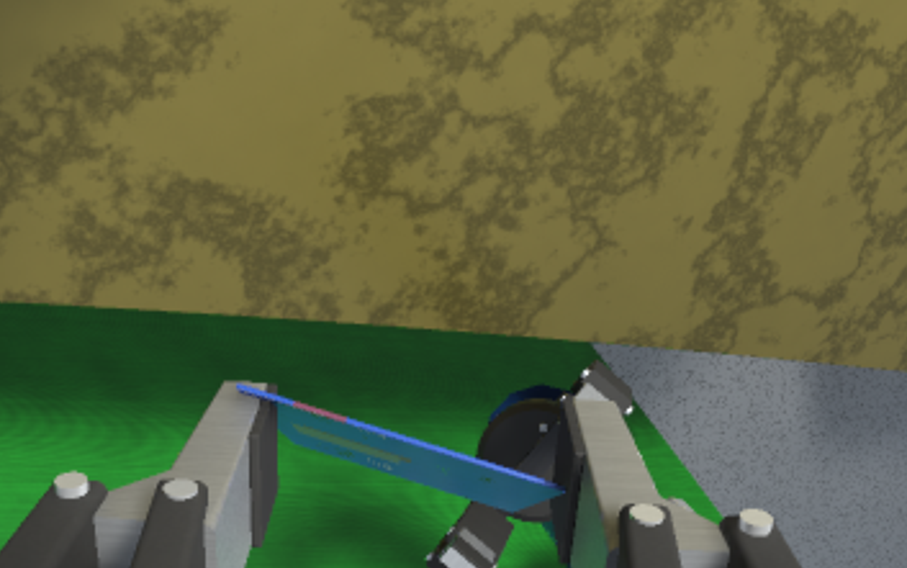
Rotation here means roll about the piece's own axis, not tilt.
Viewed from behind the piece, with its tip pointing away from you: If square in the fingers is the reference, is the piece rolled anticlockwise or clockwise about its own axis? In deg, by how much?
clockwise, 14 degrees

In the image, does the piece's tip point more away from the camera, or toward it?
away
